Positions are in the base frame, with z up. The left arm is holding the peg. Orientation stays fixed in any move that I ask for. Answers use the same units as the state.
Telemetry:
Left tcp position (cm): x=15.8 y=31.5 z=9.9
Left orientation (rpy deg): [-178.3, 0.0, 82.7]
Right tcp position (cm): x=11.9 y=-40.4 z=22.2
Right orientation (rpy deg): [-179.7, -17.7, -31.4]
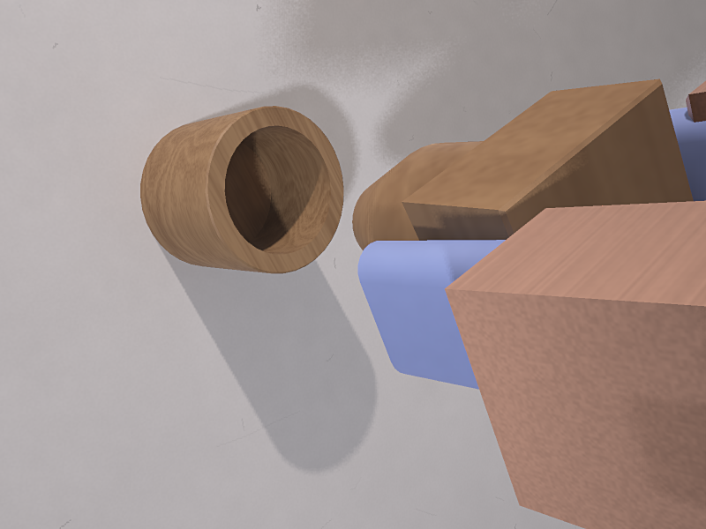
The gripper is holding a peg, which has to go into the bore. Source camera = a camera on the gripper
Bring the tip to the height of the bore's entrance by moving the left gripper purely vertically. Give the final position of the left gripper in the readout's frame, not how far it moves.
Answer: x=15.8 y=31.5 z=6.3
